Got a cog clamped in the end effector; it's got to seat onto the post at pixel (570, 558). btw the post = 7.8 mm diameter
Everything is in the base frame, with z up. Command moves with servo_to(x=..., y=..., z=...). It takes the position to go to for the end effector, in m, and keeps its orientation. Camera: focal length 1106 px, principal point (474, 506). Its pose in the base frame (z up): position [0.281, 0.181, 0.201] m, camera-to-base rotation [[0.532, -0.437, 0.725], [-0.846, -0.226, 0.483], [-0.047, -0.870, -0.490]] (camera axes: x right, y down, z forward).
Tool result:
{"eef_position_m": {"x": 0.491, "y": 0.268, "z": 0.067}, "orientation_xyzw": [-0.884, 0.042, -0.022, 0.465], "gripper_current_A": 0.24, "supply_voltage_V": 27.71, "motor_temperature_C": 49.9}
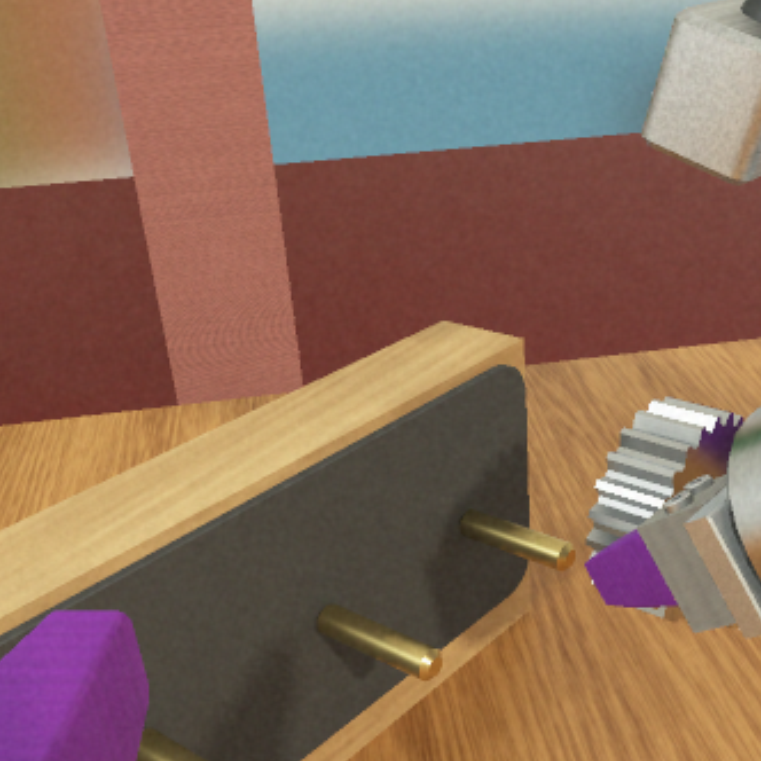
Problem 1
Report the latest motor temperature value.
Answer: 49.9 C
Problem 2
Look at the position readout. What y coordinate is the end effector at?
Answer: 0.268
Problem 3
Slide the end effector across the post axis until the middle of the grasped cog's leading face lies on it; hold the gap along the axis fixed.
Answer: servo_to(x=0.491, y=0.268, z=0.044)
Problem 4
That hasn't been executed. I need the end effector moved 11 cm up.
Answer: servo_to(x=0.491, y=0.268, z=0.177)
